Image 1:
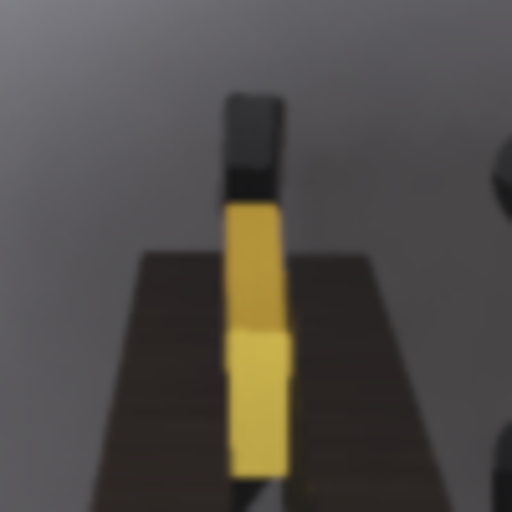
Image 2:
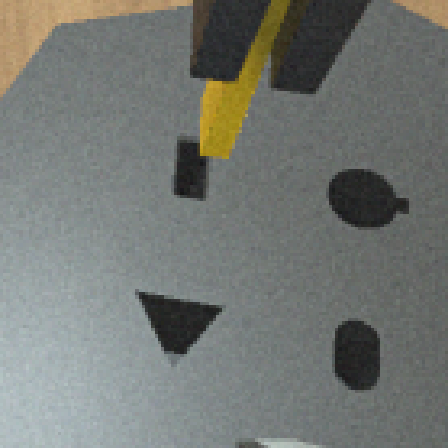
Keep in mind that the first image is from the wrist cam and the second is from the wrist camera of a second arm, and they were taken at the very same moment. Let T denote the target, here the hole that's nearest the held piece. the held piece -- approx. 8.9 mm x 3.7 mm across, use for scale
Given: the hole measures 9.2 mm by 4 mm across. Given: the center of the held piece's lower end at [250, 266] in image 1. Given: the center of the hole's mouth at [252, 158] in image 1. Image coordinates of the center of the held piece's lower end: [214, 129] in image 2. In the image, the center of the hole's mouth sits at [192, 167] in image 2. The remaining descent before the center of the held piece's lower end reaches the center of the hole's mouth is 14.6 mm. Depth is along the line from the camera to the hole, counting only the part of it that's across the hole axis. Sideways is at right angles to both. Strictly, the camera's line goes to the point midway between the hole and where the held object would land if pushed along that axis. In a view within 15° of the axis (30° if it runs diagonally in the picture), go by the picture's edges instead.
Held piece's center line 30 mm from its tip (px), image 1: [256, 397]
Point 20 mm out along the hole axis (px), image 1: [257, 234]
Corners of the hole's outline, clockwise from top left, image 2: [180, 137], [209, 142], [204, 198], [175, 193]
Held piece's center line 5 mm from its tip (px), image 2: [224, 104]
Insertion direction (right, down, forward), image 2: [-0.07, 0.49, 0.87]
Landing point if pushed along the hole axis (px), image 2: [189, 191]
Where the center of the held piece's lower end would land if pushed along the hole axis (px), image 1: [247, 208]

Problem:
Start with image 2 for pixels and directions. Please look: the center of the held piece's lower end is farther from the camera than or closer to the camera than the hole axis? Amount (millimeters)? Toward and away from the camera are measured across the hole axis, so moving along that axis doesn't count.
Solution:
Closer, 3.9 mm

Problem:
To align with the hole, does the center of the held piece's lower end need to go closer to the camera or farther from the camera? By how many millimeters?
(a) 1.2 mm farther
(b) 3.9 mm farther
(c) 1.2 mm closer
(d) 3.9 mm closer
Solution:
b

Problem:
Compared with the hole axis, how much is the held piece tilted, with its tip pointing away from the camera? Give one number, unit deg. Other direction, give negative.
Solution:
-2
